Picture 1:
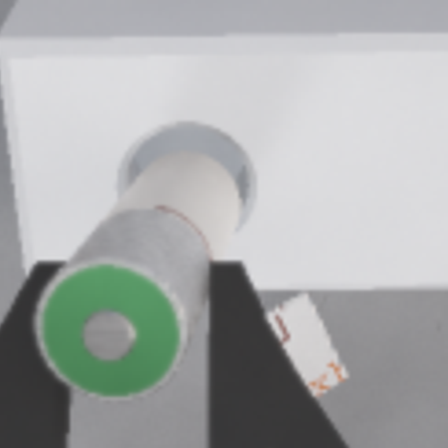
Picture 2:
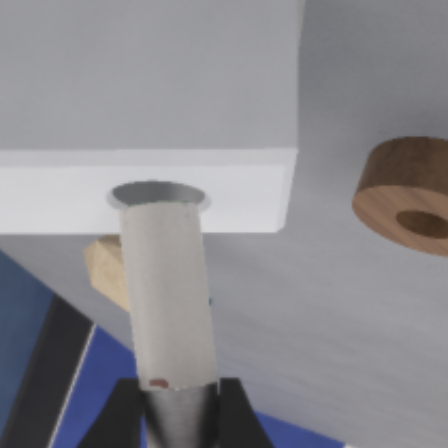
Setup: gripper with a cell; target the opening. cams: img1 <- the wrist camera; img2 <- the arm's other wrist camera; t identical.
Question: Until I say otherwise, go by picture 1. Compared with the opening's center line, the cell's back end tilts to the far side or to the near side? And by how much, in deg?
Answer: 11.1 degrees to the near side
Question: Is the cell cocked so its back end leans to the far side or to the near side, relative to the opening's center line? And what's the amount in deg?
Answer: 11.1 degrees to the near side
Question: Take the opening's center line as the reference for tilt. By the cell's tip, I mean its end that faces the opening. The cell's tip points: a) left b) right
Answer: b
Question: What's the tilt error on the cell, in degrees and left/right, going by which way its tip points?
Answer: 7.0° right
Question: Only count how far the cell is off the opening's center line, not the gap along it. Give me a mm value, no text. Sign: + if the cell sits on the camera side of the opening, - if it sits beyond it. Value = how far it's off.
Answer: -1.6
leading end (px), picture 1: [186, 204]
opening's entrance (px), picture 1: [187, 188]
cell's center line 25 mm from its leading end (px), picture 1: [155, 256]
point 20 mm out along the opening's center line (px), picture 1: [181, 259]
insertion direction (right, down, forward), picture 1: [0.00, -0.54, 0.84]
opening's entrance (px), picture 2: [159, 201]
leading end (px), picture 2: [158, 207]
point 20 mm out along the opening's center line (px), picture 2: [158, 313]
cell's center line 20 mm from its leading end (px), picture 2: [171, 322]
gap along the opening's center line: 1.6 mm
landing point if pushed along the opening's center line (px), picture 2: [158, 198]
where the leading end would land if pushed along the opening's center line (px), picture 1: [187, 199]
